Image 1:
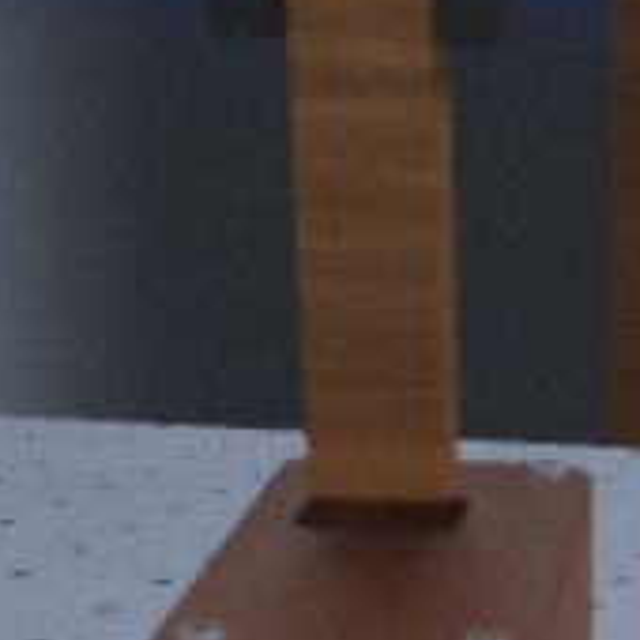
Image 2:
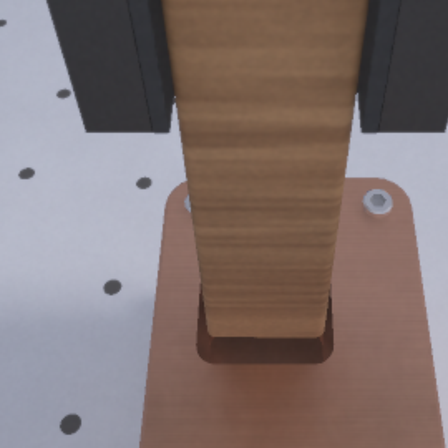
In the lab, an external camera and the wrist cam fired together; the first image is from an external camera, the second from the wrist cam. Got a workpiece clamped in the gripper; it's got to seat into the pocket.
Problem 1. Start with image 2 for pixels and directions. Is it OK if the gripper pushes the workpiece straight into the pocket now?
Yes. It's lined up and straight, so push it straight in.
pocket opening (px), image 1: (383, 512)
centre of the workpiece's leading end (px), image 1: (384, 484)
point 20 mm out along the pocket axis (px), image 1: (376, 338)
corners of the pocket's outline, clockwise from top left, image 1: (312, 491), (473, 497), (457, 533), (288, 527)
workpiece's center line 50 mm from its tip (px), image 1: (369, 24)
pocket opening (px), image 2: (265, 313)
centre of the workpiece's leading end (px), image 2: (266, 298)
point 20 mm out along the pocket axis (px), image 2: (264, 242)
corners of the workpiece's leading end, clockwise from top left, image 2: (211, 261), (321, 261), (324, 337), (207, 337)
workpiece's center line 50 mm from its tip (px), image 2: (265, 51)
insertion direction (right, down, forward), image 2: [0.00, 0.66, 0.75]
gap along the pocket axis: 2.9 mm
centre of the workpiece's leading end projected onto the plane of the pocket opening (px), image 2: (266, 307)
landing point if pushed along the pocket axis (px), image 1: (385, 509)
